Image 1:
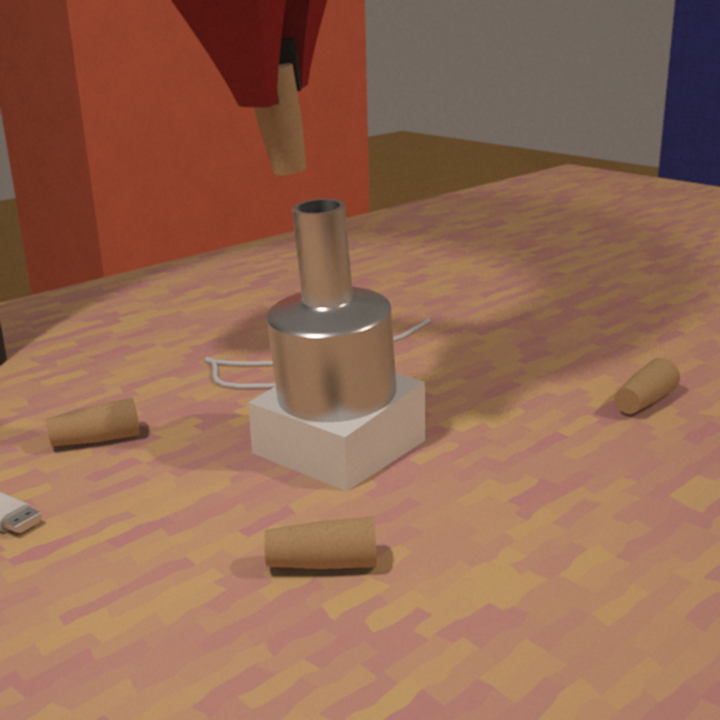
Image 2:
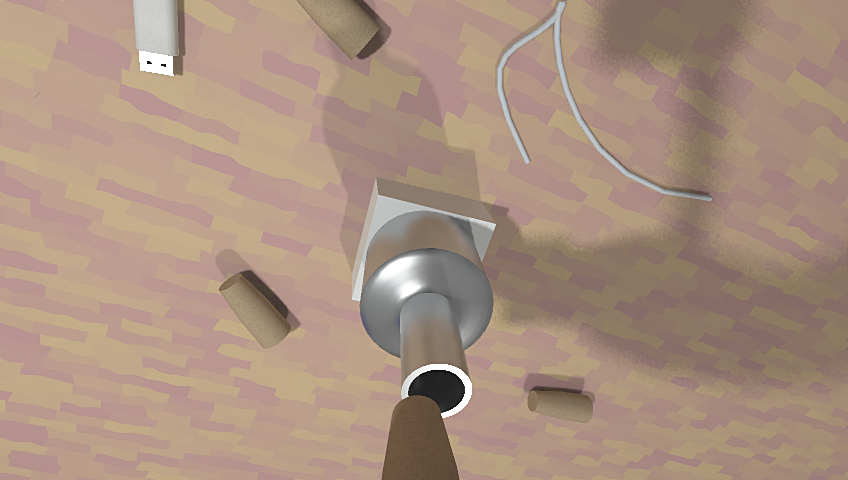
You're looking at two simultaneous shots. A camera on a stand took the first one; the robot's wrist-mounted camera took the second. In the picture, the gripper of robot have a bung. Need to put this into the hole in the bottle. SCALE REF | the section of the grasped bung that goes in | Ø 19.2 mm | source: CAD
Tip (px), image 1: (290,170)
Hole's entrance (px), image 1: (318,206)
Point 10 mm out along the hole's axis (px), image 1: (316,185)
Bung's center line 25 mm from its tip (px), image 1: (278,114)
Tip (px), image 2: (416,415)
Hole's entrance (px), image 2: (436,392)
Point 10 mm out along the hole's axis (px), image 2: (439,414)
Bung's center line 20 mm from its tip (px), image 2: (419,468)
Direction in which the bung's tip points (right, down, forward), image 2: [-0.06, -0.31, 0.95]
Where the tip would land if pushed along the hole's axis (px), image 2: (414,373)
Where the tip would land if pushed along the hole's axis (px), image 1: (294,210)
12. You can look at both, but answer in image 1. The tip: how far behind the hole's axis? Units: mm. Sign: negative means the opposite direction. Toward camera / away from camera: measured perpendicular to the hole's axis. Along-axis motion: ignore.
-2.9
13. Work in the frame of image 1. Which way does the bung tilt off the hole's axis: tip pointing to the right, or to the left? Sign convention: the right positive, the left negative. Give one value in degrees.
5.5
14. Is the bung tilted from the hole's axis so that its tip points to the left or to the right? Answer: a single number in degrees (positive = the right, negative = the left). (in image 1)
5.5
